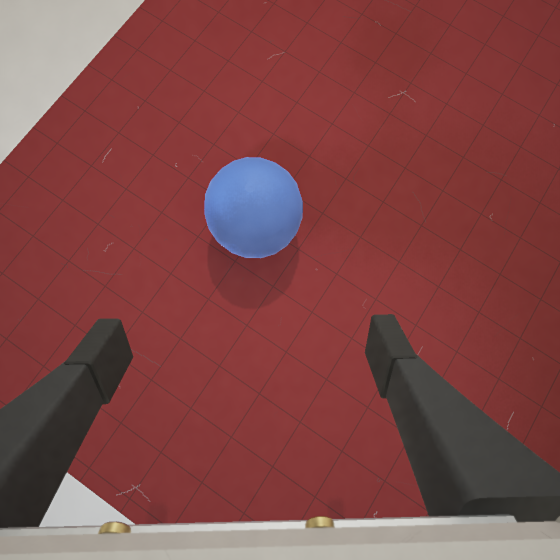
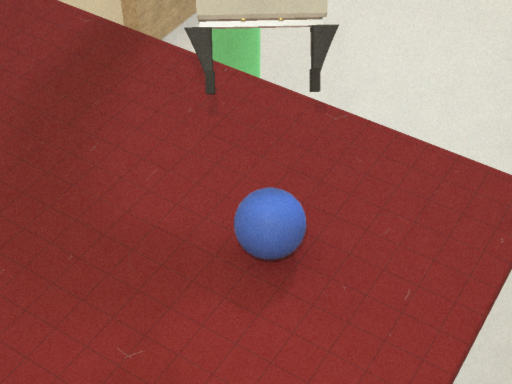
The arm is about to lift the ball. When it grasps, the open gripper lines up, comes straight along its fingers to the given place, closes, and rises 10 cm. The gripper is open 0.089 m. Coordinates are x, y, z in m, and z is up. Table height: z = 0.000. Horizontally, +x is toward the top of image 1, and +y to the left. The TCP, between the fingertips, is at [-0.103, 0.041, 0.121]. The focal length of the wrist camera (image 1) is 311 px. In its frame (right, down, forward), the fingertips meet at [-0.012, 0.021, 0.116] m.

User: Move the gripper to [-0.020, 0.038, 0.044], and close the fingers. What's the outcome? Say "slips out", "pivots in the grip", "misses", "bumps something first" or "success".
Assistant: success

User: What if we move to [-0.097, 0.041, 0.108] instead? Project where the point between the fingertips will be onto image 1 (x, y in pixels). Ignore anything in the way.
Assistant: [251, 320]

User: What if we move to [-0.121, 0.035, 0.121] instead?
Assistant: [263, 386]
